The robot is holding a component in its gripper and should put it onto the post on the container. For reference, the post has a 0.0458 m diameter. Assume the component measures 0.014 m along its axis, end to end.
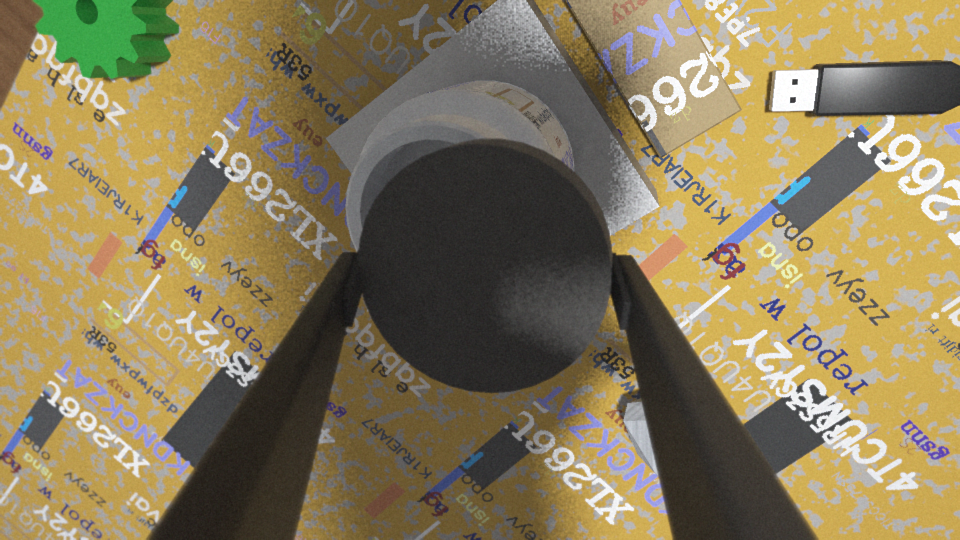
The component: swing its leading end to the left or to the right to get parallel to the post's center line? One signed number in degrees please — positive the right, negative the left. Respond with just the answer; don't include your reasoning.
0
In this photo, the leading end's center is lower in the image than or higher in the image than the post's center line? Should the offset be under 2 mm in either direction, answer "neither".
lower
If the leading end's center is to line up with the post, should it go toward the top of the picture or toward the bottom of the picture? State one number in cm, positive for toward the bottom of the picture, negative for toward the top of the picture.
-0.5
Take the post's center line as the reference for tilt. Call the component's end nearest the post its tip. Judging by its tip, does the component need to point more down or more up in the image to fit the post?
up
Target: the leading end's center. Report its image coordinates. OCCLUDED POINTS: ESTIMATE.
[492, 257]
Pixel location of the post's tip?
[435, 219]
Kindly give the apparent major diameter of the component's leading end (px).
234 px
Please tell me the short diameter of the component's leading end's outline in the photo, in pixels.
222 px
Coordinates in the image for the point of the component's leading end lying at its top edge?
[494, 138]
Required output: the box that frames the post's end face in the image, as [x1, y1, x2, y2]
[347, 125, 527, 305]
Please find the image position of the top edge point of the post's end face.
[432, 125]
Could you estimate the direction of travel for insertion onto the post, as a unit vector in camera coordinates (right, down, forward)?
[0.21, -0.33, 0.92]
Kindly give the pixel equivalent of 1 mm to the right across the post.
4.1
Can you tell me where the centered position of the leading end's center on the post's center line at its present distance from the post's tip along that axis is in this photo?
[421, 232]
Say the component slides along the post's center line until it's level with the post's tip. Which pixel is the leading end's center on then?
[501, 243]
